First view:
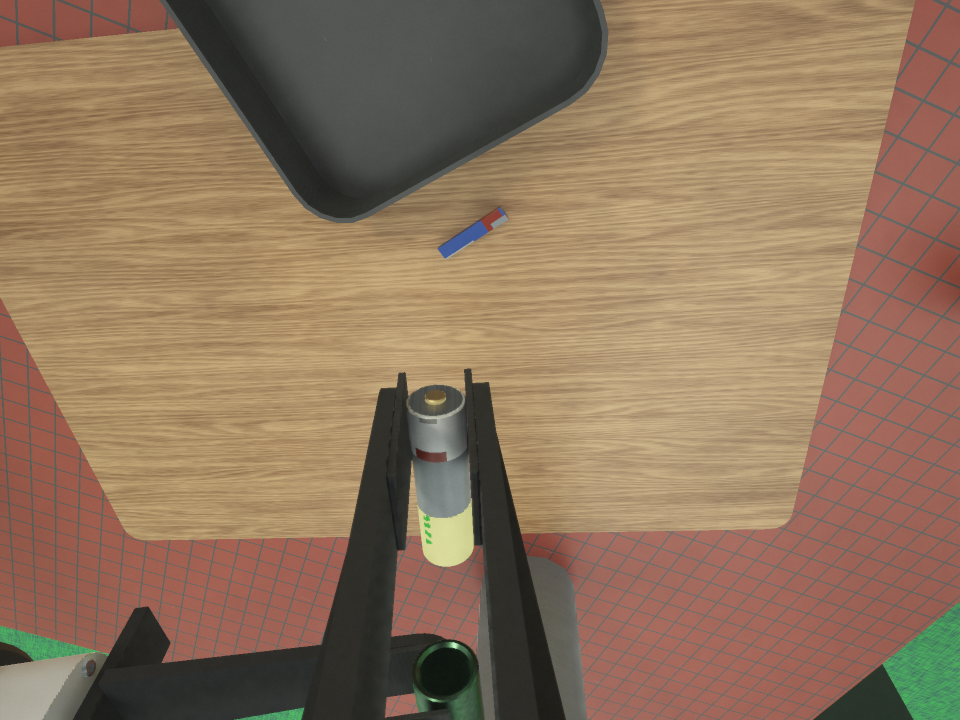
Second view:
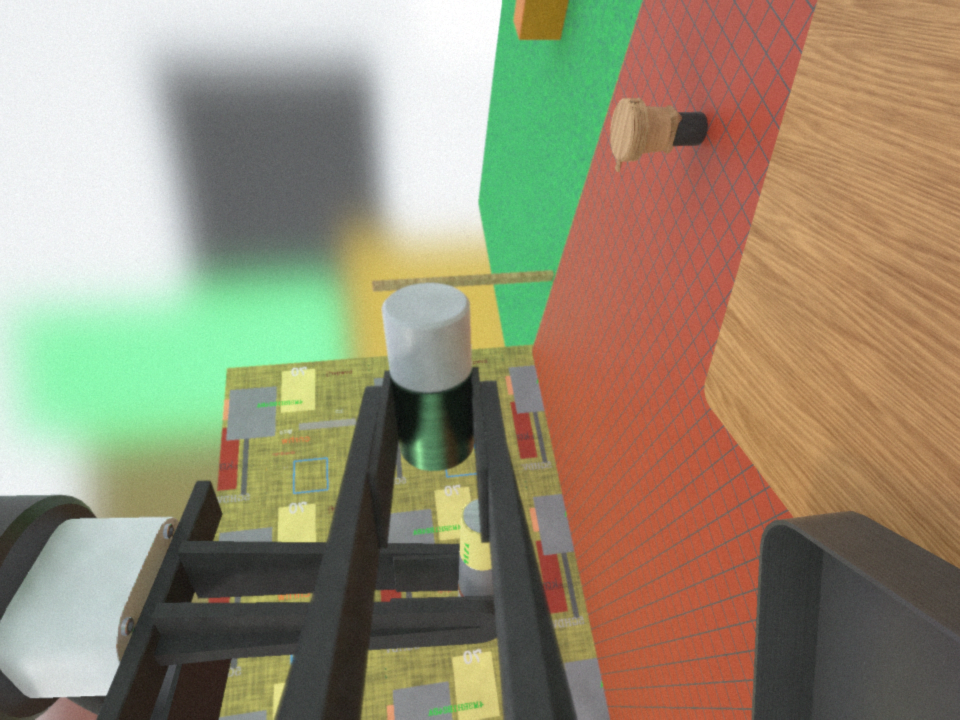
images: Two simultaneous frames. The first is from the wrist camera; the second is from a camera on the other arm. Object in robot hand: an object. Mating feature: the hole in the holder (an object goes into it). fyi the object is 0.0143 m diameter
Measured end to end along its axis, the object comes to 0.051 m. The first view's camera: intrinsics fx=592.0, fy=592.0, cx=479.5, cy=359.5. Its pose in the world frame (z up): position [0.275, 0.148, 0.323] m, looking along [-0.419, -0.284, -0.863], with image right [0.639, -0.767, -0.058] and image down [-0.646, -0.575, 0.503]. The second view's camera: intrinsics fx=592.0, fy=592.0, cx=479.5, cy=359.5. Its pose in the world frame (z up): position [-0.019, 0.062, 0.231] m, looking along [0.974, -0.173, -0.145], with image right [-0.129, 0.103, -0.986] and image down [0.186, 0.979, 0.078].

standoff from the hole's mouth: 34.7 mm
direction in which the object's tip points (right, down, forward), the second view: [0.04, -0.79, -0.61]
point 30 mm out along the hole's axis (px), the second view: (443, 519)
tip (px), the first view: (448, 546)
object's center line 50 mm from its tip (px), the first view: (435, 399)
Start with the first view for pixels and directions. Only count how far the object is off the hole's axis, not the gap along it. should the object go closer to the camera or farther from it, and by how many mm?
closer to the camera, 11.8 mm
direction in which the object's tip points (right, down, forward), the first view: [0.03, 0.86, 0.51]
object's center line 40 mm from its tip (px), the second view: (479, 587)
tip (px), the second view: (484, 515)
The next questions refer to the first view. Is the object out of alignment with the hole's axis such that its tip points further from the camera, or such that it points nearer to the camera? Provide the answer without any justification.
further
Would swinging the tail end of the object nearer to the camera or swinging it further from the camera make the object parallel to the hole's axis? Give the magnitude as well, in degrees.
further, 3°
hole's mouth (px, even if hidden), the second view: (437, 445)
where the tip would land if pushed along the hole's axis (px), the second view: (482, 431)
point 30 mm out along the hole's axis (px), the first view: (433, 596)
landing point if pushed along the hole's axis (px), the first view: (459, 629)
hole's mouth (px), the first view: (444, 668)
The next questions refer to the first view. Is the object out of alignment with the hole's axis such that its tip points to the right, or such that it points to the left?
left
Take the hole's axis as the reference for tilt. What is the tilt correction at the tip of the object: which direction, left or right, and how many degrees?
Right, 2°
